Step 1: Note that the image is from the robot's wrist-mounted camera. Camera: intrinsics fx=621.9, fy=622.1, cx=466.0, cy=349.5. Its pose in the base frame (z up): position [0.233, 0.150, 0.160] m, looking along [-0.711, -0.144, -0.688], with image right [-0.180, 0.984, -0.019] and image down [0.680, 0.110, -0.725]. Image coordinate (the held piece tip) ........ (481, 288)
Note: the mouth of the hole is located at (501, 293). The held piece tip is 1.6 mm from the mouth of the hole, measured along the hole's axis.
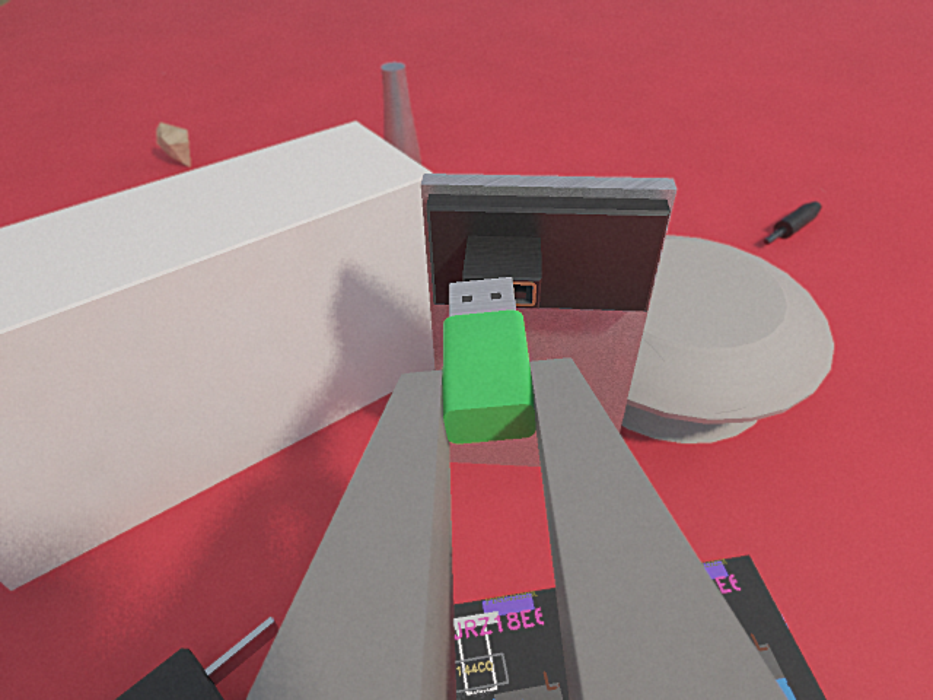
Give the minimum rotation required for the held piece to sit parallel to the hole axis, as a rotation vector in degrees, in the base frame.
[0, 2, -6]
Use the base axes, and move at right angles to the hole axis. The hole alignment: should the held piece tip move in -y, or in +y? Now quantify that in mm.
+y, 3.8 mm
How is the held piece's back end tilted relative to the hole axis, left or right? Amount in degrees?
right, 5°
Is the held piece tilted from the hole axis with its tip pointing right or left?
left
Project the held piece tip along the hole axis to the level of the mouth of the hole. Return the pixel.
(482, 283)
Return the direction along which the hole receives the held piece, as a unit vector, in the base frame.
[-0.99, -0.10, 0.00]
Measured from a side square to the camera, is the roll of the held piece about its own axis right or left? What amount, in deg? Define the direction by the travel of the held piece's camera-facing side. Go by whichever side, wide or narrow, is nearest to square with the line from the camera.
left, 3°
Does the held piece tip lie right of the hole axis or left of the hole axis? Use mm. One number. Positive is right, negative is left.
-3.9
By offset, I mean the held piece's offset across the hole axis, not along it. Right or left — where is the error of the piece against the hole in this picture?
Left
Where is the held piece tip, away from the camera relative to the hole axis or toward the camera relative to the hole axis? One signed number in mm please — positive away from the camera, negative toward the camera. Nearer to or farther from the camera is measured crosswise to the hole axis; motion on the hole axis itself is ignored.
-2.1
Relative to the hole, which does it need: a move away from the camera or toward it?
away
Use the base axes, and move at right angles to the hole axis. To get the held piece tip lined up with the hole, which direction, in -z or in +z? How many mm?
-z, 2.3 mm
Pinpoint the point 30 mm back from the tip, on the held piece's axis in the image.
(488, 403)
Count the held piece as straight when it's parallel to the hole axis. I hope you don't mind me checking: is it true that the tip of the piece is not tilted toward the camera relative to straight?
Yes
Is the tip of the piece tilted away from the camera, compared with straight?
Yes
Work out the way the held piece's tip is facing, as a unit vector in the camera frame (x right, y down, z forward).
[-0.02, -0.67, 0.74]
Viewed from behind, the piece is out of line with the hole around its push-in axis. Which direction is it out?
Counterclockwise
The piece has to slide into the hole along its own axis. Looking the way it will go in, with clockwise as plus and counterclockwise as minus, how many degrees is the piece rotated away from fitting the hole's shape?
-5°
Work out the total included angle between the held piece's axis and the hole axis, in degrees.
6°
